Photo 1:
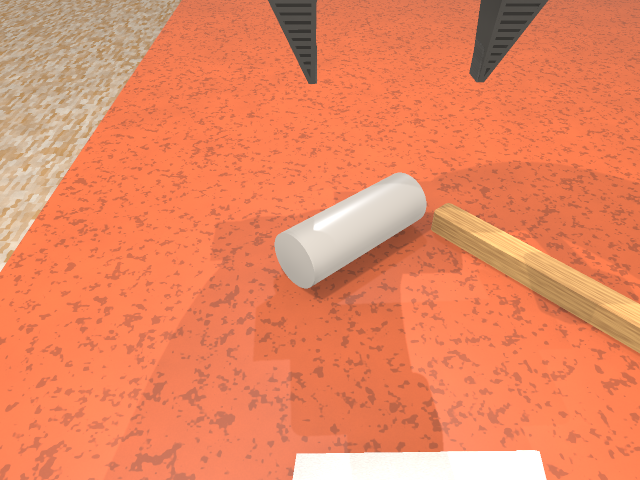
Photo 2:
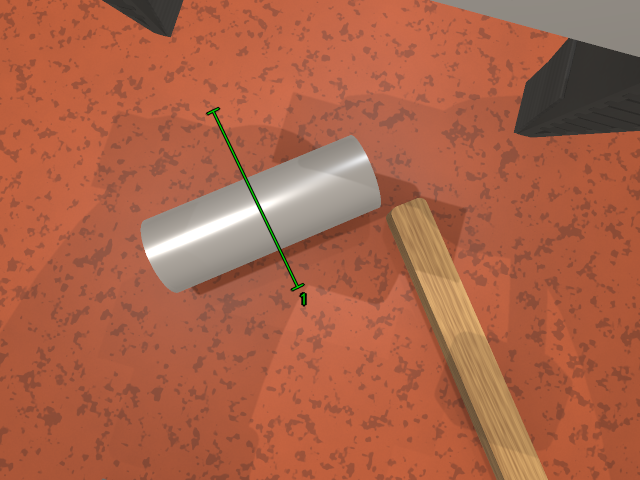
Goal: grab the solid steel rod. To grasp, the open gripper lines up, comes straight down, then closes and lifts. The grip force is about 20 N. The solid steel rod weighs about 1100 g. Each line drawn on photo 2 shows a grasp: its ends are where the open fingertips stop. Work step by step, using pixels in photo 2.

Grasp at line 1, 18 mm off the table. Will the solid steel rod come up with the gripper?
Open fingertips: (213, 111) and (297, 287)
Way in: clear.
The fingers overlap it by 23 mm from their tips.
Width at the pads: 40 mm
Once gripped, the pads press on it head-on.
Weight: about 1100 g
Center of mass: (264, 213), 1 mm horizontally from the middle of where it's gripped
The pads can hold that.
Answer: Yes
